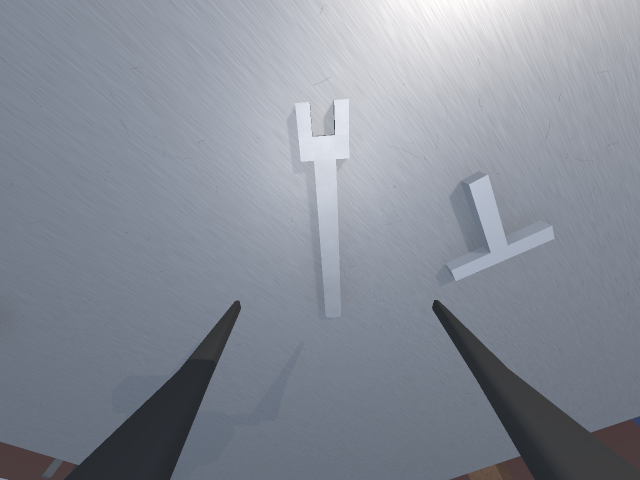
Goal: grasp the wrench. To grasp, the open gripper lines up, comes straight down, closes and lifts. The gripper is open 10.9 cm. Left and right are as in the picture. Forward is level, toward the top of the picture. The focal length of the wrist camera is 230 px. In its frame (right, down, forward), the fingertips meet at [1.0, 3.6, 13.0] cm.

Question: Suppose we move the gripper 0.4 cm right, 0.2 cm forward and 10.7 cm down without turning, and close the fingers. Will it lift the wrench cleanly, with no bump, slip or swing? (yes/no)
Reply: yes

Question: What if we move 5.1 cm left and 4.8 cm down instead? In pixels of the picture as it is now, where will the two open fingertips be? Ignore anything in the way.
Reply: [191, 259] and [337, 259]

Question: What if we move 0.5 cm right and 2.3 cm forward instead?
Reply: [243, 271] and [452, 270]

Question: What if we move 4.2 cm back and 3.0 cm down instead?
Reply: [260, 318] and [403, 317]

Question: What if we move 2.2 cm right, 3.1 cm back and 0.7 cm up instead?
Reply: [281, 353] and [463, 352]
